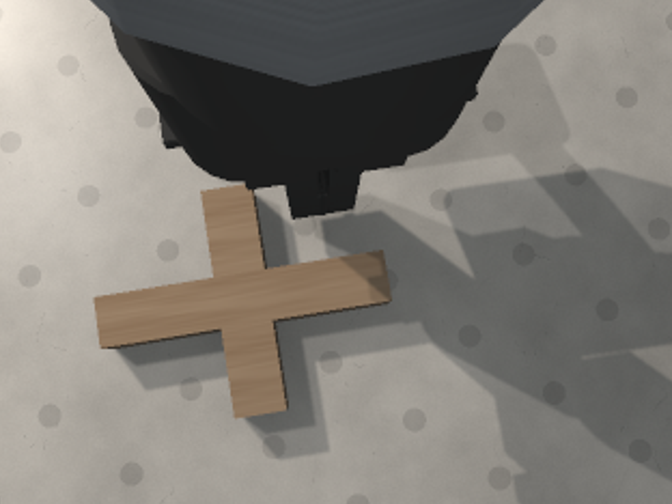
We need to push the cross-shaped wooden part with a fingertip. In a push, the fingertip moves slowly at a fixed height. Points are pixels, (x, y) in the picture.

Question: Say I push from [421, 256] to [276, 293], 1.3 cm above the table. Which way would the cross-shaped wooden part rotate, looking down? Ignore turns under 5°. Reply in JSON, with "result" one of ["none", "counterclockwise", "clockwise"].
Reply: {"result": "none"}
